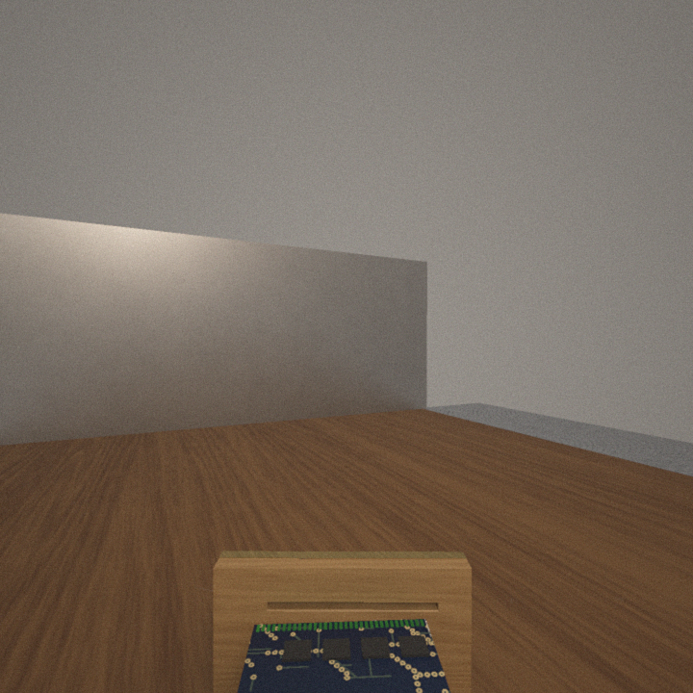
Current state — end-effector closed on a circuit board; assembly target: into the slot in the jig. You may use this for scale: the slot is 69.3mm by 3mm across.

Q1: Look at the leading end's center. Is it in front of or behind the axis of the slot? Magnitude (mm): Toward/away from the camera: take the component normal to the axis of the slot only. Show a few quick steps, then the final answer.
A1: Leading end at (340, 623), slot at (352, 606)
Gap along the axis ≈ 3.7 mm
Pushed straight in, it lands at (341, 616)
Its miss has a component of 9.7 px away from the viewer
Scale that way ≈ 2.45 px/mm
Offset = 9.7 / 2.45 = 4.0 mm
Answer: Behind, 4.0 mm
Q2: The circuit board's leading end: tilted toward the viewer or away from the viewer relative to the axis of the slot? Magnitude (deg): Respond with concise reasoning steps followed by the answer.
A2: If it were straight, the circuit board would be seen about 36° from end-on
It's seen about 37° from end-on
Its back end leans 37 - 36 = 1° away from the viewer, so its leading end points toward the viewer
Answer: Toward, 1°
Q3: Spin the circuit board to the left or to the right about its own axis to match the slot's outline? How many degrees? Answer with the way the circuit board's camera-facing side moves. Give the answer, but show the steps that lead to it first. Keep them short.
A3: Across its leading end, its midline runs from (257, 626) to (422, 620)
Matched to the slot, that would run from (257, 625) to (422, 620)
So it's rolled about 0°
Answer: 0°
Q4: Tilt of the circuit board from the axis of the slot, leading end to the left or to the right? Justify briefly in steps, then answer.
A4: Leading end at (340, 623)
20 mm back along its center line: (342, 666)
If it were straight, that would be at (340, 664)
The difference has a component of 2.7 px to the right
At about 2.89 px/mm, that's 2.7 / 2.89 = 0.9 mm
Its back end leans asin(0.9 / 20) = 3° that way, so its leading end points to the left
Answer: Left
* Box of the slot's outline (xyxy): [267, 603, 438, 610]
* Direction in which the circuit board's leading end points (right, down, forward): [-0.05, -0.04, 1.00]
